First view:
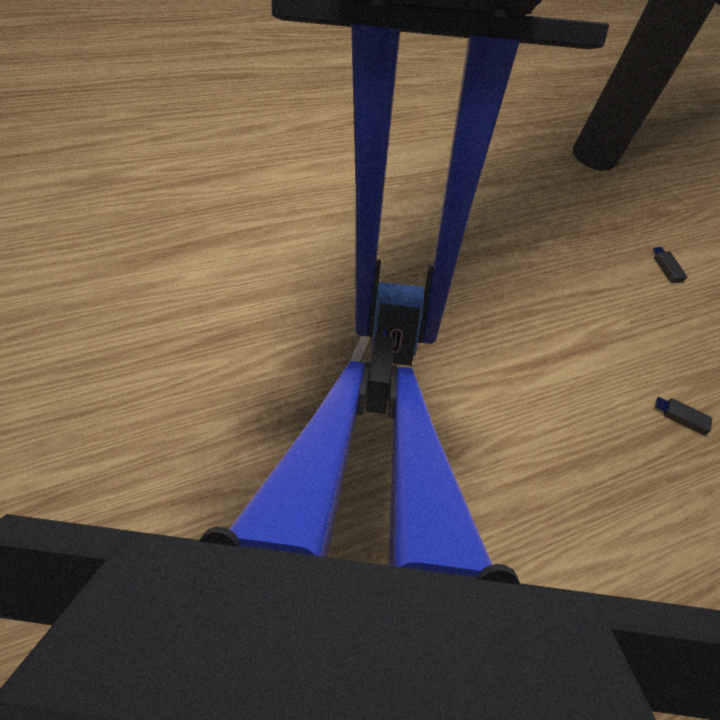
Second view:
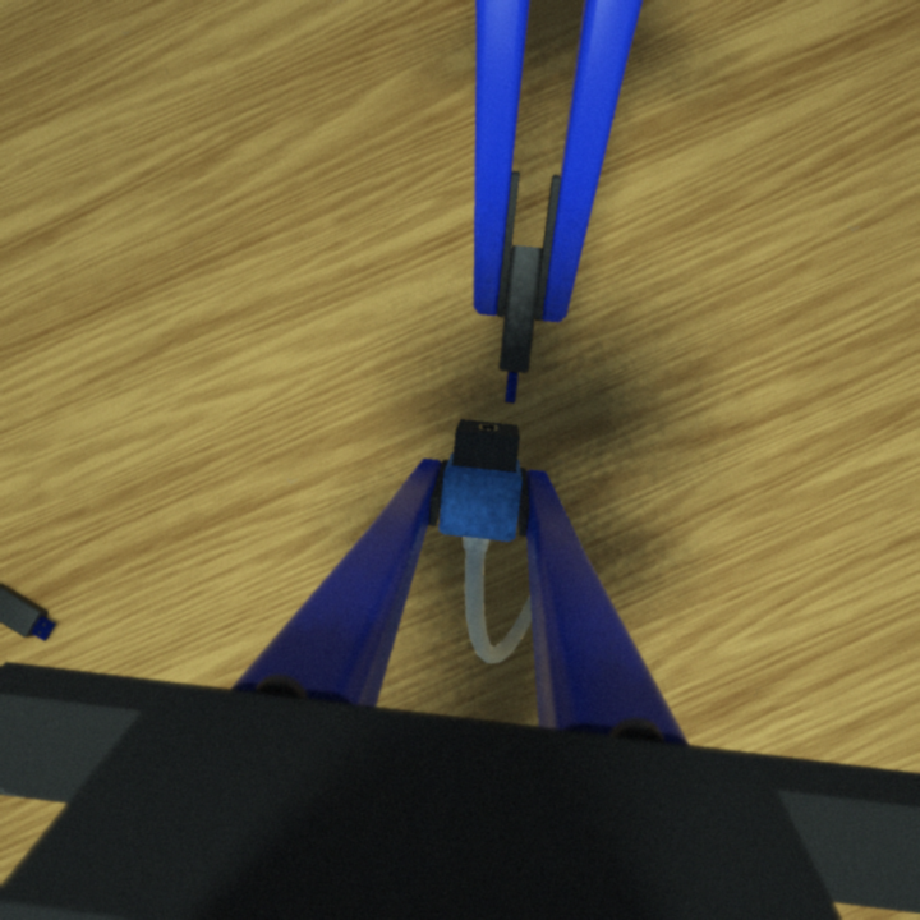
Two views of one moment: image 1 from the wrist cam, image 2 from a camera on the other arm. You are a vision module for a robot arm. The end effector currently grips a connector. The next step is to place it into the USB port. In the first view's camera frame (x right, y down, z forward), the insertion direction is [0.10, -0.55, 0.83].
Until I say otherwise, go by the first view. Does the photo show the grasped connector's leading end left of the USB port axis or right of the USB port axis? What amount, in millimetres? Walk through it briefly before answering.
Leading end at (384, 339), USB port at (395, 340)
Gap along the axis ≈ 7.1 mm
Pushed straight in, it lands at (385, 329)
Its miss has a component of 11.5 px left
Scale that way ≈ 2.79 px/mm
Offset = 11.5 / 2.79 = 4.1 mm
Answer: 4.1 mm left
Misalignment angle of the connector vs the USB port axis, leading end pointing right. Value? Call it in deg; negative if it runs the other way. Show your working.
Leading end at (384, 339)
30 mm back along its center line: (378, 391)
If it were straight, that would be at (377, 391)
The difference has a component of 0.4 px right
At about 3.35 px/mm, that's 0.4 / 3.35 = 0.1 mm
Its tail end leans asin(0.1 / 30) = 0° that way
Answer: 0
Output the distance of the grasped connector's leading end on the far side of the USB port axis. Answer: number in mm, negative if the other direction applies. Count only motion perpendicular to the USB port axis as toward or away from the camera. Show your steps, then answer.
The first view: leading end at (384, 339), USB port at (395, 340)
The second view: leading end at (509, 401), USB port at (488, 427)
Let g be the gap along the axis, d the offset away from the first view's camera, and s the offset to the right in the first view
s ≈ -4.1 mm
In the first view it looks -0.1 mm out along the axis: 0.52 g + 0.85 d + 0.02 s = -0.1
In the second view it looks 6.4 mm out along the axis: 0.99 g + 0.14 d = 6.4
Solving: g = 7.1 mm, d = -4.4 mm
Answer: -4.4
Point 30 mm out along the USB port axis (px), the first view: (391, 390)
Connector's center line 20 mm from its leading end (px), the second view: (519, 311)
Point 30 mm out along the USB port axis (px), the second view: (502, 297)
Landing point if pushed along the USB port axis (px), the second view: (506, 432)
